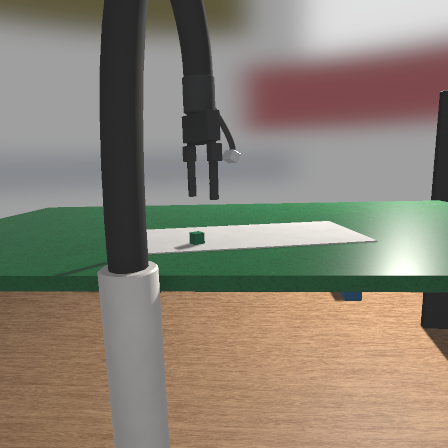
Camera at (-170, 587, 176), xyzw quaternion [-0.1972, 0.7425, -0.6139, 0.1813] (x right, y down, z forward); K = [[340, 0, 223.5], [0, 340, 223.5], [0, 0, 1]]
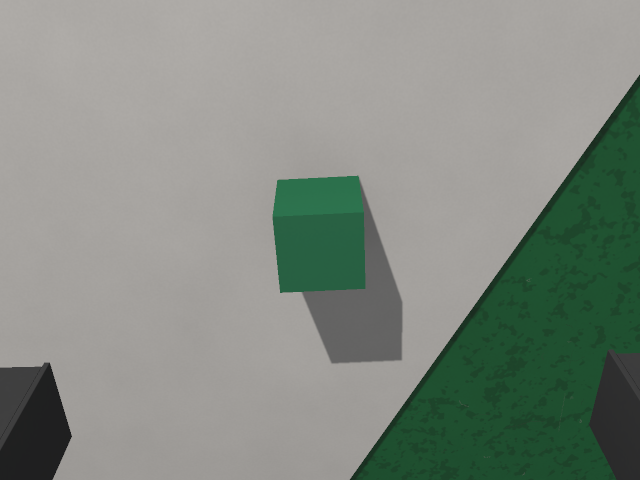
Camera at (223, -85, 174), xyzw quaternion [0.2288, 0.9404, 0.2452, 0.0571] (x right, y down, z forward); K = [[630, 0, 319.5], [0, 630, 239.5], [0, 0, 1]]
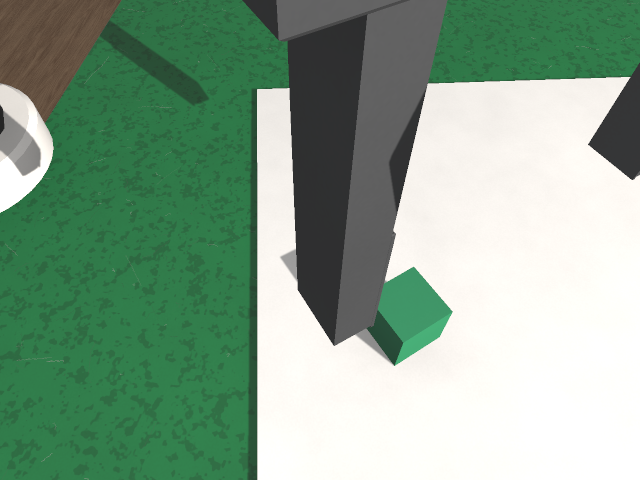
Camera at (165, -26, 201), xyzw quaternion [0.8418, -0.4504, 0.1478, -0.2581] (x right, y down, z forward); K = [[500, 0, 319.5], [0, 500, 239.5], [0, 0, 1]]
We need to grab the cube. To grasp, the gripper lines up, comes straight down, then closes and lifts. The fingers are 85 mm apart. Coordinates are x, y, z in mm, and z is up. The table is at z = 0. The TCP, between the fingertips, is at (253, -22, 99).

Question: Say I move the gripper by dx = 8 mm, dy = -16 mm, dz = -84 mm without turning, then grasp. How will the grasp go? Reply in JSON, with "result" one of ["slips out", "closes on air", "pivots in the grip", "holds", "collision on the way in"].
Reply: {"result": "closes on air"}

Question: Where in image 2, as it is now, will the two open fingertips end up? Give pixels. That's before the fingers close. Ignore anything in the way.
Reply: (110, 150) and (428, 142)

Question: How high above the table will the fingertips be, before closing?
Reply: 15 mm

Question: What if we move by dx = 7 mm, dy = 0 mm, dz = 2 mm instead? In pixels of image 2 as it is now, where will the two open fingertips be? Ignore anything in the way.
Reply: (24, 422) and (560, 411)

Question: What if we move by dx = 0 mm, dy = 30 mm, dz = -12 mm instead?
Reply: (182, 458) and (614, 449)
